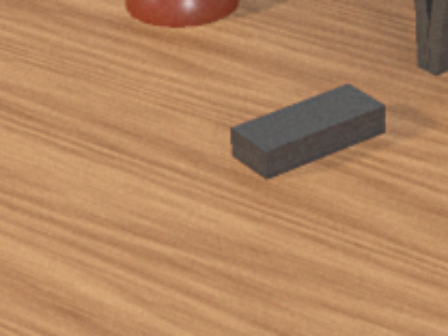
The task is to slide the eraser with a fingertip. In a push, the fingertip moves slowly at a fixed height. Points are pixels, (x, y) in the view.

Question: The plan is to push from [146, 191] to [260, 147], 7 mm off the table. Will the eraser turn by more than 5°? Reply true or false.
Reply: false
